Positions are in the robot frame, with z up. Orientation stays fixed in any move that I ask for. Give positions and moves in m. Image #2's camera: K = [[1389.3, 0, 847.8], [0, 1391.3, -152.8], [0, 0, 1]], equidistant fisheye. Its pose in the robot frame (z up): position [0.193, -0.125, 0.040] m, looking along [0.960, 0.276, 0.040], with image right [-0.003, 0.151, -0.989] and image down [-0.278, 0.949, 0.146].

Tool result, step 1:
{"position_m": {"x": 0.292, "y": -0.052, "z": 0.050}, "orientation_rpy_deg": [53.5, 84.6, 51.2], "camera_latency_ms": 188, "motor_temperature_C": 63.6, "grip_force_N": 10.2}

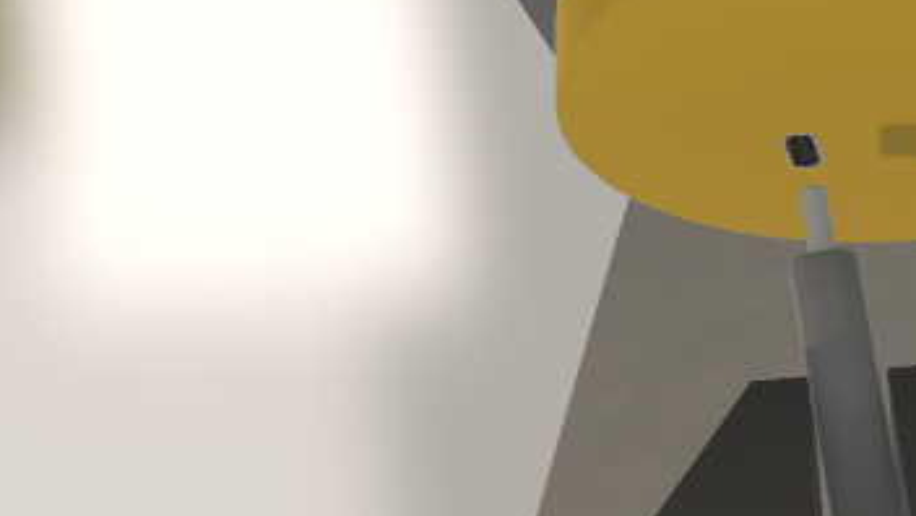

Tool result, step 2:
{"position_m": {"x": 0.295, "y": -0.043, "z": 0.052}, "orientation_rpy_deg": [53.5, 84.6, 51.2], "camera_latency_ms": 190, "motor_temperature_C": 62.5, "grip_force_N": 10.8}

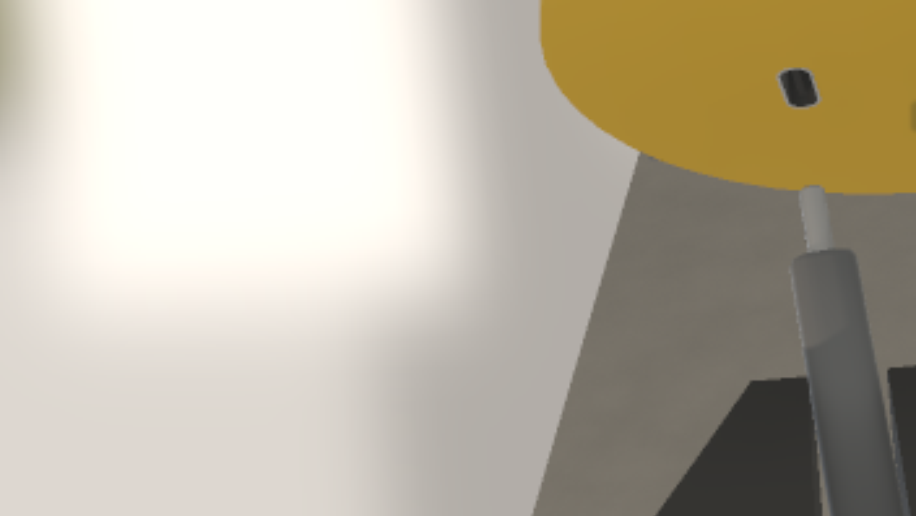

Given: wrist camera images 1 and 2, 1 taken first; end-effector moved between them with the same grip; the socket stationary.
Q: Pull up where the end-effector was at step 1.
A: {"x": 0.292, "y": -0.052, "z": 0.050}

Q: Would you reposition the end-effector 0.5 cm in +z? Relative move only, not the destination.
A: {"x": 0.000, "y": 0.000, "z": 0.005}

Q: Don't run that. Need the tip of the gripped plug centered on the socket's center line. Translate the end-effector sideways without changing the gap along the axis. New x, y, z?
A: {"x": 0.292, "y": -0.047, "z": 0.052}

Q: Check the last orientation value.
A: [53.5, 84.6, 51.2]
